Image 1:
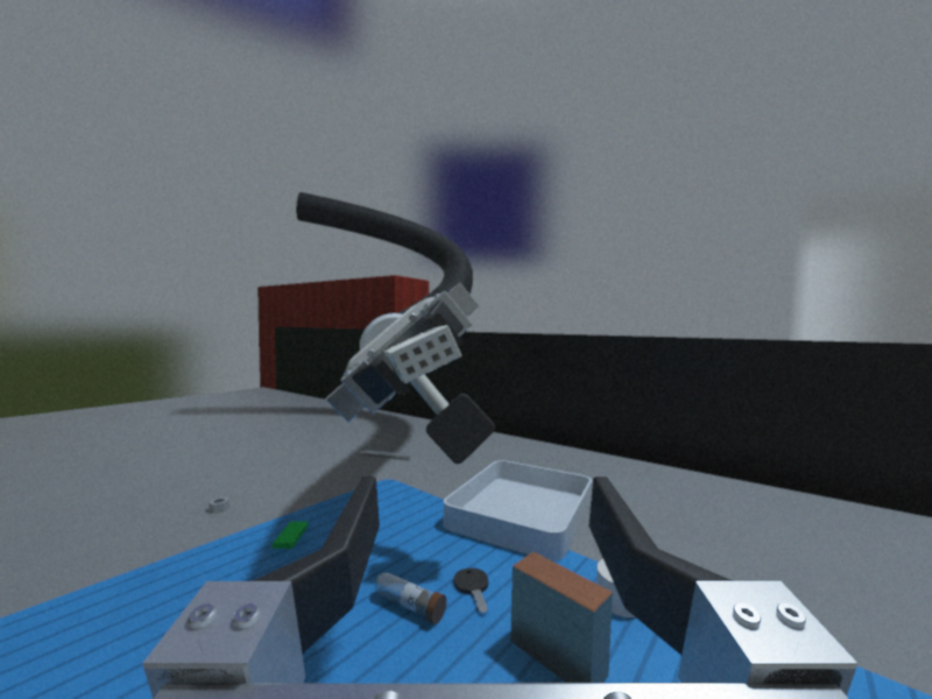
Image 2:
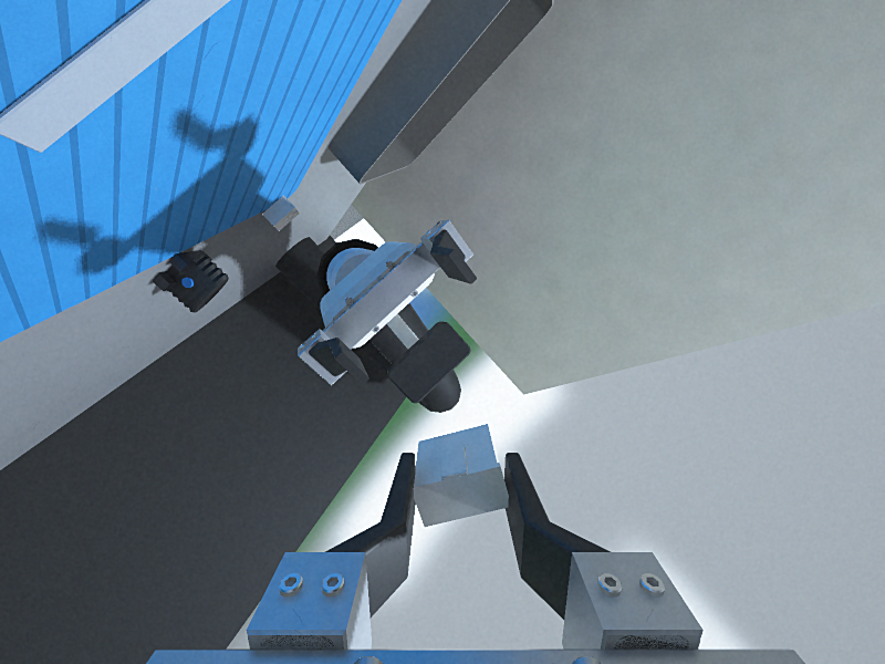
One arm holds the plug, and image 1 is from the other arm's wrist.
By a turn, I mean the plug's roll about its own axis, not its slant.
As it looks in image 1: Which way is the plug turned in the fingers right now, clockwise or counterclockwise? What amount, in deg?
Clockwise, 16°
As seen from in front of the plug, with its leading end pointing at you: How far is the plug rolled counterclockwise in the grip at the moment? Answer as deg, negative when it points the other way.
-16
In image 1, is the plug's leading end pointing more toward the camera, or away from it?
Toward
